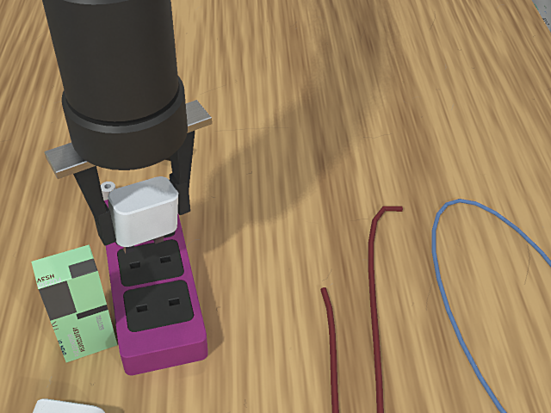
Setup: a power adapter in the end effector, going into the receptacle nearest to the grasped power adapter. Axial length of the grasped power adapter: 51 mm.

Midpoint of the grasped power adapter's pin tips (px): (143, 245)
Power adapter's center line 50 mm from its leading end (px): (143, 194)
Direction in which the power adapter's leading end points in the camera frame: [-0.13, 0.70, 0.70]
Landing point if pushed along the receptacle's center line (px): (146, 262)

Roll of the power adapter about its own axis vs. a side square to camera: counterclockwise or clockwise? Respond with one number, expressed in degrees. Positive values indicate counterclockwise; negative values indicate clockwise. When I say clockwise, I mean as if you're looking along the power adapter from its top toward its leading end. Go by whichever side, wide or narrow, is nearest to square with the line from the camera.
23

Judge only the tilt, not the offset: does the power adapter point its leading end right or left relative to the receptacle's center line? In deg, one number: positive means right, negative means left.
-6

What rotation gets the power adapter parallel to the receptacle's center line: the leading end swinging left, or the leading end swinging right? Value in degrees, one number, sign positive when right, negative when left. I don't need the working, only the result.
6

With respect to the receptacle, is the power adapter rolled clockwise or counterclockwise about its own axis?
Counterclockwise

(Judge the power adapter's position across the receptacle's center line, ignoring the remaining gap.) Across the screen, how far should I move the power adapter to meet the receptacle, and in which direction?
2.5 mm to the right

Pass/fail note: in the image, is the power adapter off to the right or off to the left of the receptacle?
Off to the left
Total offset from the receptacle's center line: 2.5 mm
